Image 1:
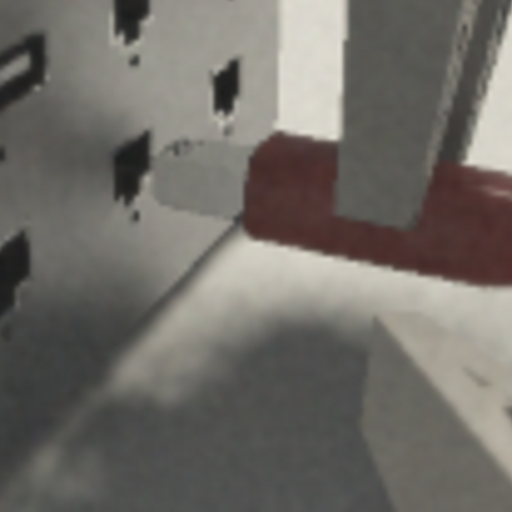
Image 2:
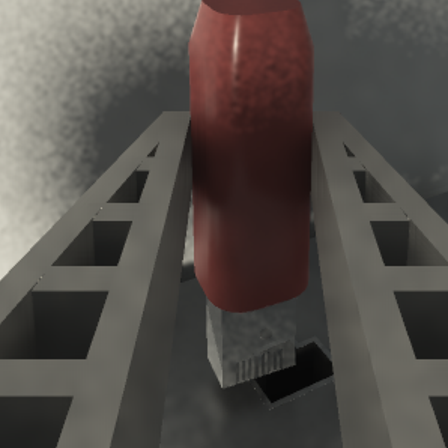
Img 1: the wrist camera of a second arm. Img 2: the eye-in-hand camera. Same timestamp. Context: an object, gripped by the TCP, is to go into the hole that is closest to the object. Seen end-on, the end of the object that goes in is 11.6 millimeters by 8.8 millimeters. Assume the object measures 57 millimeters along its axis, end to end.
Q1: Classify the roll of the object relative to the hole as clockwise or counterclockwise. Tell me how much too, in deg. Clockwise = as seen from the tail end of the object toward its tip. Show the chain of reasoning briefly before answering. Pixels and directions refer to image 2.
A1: Across its tip, its midline runs from (214, 374) to (285, 351)
Matched to the hole, that would run from (216, 376) to (283, 348)
So it's rolled about 6° clockwise
Answer: clockwise, 6°
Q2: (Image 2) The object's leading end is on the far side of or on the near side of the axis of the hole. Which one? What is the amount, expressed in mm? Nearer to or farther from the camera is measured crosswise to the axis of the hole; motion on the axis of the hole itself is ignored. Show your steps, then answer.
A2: Image 2: tip at (251, 362), hole at (293, 370)
Image 1: tip at (167, 165), hole at (133, 163)
Let g be the gap along the axis, d the offset away from image 2's camera, and s the offset to the right in image 2
s ≈ -6.5 mm
In image 2 it looks 0.8 mm out along the axis: 0.73 g + 0.69 d + 0.03 s = 0.8
In image 1 it looks -0.7 mm across the axis (down is positive): 1.0 d - 0.08 s = -0.7
Solving: g = 2.5 mm, d = -1.2 mm
Answer: near side, 1.2 mm
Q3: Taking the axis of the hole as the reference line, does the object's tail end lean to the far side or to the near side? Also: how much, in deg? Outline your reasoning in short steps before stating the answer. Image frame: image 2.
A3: If it were straight, the object would be seen about 47° from end-on
It's seen about 47° from end-on
Its tail end leans 47 - 47 = 0°
Answer: 0°
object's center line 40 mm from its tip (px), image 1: (428, 216)
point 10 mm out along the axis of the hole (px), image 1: (197, 175)
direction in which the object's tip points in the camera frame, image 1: [-0.85, -0.16, 0.51]
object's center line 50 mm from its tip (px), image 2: (251, 50)
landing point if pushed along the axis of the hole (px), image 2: (251, 375)
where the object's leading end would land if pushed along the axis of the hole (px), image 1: (152, 162)
